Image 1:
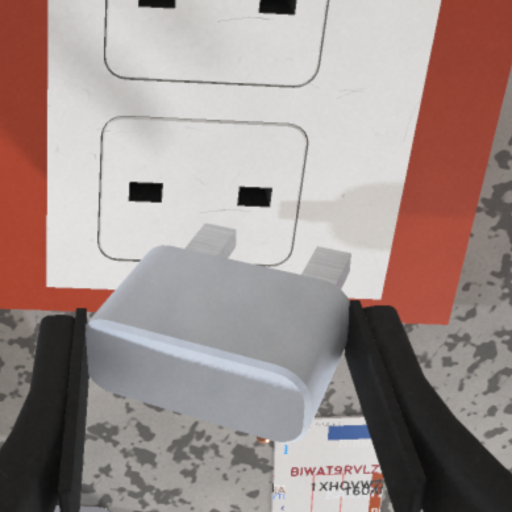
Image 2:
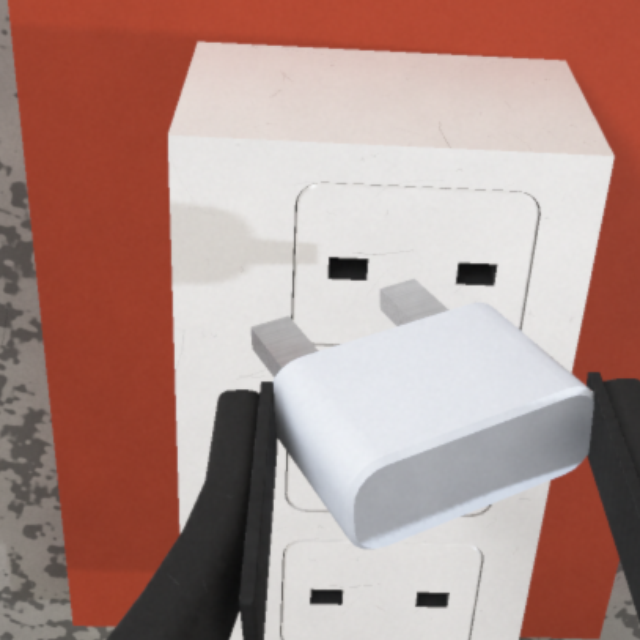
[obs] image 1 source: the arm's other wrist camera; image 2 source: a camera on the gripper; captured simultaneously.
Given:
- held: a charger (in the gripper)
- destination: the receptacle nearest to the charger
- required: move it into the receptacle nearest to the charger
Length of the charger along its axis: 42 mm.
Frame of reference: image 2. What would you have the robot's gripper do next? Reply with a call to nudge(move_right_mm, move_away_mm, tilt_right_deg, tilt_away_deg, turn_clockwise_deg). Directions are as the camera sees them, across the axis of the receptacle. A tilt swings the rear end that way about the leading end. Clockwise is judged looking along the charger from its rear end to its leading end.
nudge(13.1, 3.5, -26, 1, 5)
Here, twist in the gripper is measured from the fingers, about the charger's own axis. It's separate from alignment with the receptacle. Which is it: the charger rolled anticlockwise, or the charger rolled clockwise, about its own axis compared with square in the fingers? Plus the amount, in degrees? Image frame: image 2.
Anticlockwise, 0.4°
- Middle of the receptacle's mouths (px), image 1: (200, 194)
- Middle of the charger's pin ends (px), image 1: (276, 245)
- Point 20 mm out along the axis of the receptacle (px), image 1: (207, 245)
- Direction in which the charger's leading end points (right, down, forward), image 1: [0.42, -0.43, 0.80]
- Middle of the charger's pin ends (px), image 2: (334, 311)
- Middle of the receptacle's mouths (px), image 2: (412, 271)
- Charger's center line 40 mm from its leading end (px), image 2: (472, 460)
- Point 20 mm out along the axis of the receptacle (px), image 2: (420, 340)
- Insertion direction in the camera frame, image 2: [-0.02, -0.50, 0.87]
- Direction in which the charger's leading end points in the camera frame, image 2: [-0.46, -0.41, 0.79]
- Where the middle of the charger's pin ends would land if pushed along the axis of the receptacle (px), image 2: (334, 258)
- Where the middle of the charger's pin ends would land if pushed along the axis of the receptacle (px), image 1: (265, 205)
